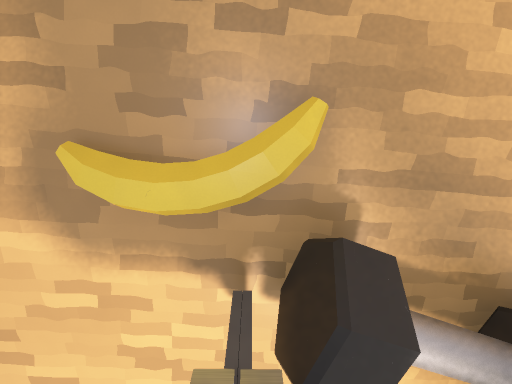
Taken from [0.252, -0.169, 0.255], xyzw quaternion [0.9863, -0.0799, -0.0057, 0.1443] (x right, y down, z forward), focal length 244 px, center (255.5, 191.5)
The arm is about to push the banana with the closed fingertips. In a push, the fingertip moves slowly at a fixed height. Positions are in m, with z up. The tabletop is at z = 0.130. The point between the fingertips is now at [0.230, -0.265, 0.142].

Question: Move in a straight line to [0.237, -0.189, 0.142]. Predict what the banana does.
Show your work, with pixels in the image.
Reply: The push goes from [242, 304] to [228, 168].
In the image, it goes mostly up.
The center of mass is at [197, 173].
The push's line passes right of the center of mass.
Pushing up, right of the center of mass, turns it counterclockwise.
Answer: It slides, and turns counterclockwise by about 25° (seen from above).
